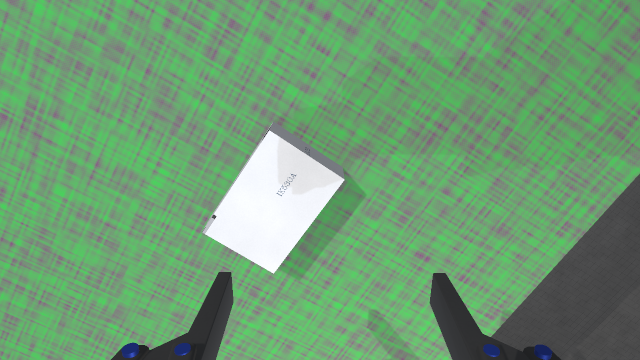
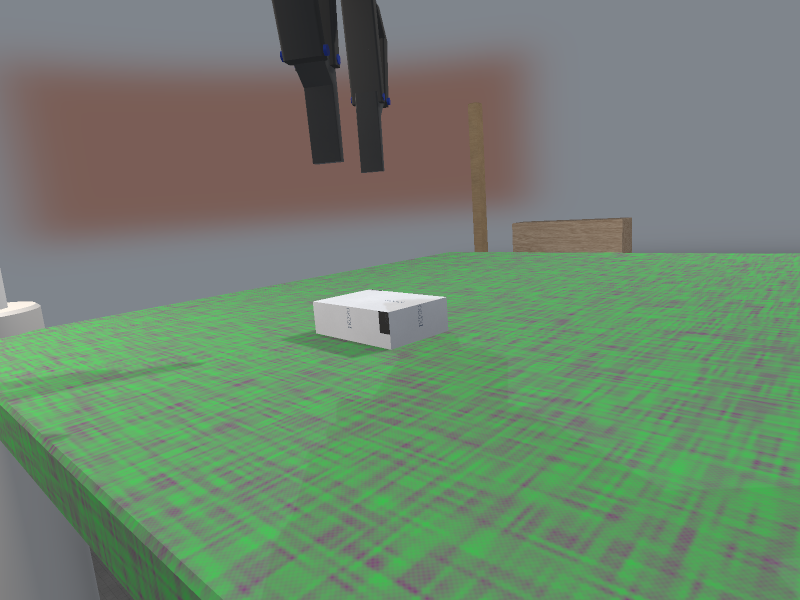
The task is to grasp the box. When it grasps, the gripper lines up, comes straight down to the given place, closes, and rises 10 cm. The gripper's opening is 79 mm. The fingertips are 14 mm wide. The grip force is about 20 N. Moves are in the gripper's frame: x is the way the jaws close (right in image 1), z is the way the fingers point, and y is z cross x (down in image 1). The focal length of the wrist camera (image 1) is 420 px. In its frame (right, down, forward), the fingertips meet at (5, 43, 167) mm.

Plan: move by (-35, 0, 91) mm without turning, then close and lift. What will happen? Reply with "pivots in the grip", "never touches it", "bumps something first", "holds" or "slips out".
holds

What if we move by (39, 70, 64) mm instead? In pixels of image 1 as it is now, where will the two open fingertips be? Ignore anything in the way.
(325, 324) and (456, 324)

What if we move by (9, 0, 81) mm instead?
(275, 205) and (411, 206)

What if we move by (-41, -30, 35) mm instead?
(151, 185) and (326, 186)

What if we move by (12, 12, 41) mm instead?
(274, 259) and (433, 260)
